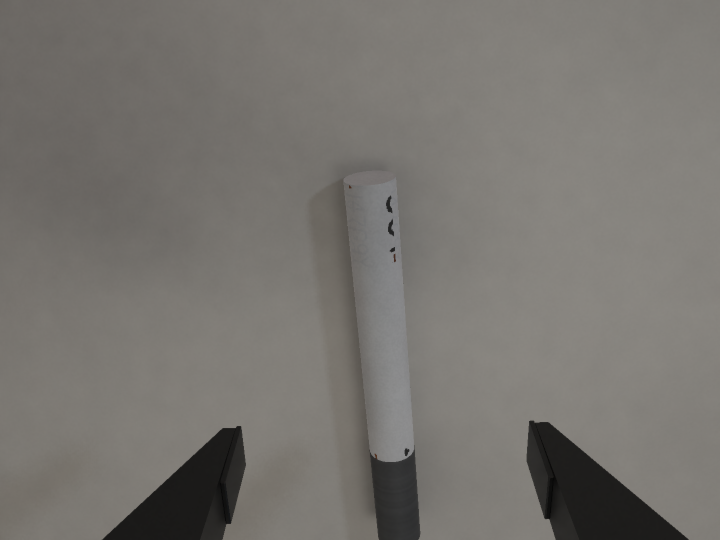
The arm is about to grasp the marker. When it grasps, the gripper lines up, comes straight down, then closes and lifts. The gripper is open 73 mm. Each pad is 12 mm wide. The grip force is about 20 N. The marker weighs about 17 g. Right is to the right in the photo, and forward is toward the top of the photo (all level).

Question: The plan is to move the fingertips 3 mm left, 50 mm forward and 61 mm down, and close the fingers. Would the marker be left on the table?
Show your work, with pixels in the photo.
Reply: Open fingertips: (255, 190) and (491, 184)
Their height above the table: 4 mm
Way in: clear.
The fingers overlap it by 12 mm from their tips.
Width at the pads: 15 mm
Once gripped, the pads press on it head-on.
Weight: about 17 g
Center of mass: (386, 376), 67 mm horizontally from the middle of where it's gripped
The pads can hold that.
Answer: No.

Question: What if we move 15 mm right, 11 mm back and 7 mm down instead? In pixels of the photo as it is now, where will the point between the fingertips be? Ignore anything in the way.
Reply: (440, 459)

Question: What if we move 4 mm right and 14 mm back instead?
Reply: (398, 485)

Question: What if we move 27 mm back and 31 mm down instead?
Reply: (382, 450)

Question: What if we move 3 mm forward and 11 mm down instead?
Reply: (384, 410)
